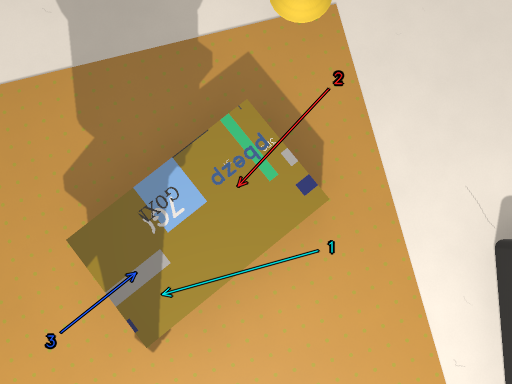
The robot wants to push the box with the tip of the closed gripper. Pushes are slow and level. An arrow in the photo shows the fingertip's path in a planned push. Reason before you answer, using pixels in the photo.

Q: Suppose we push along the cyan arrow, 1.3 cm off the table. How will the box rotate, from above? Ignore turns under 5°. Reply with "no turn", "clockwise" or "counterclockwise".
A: Center of mass: [202, 219]
Path: [317, 250] to [162, 294]
Looking along the push, its line passes 3.5 cm left of the center of mass.
Pushing on the left turns it clockwise.
Answer: clockwise
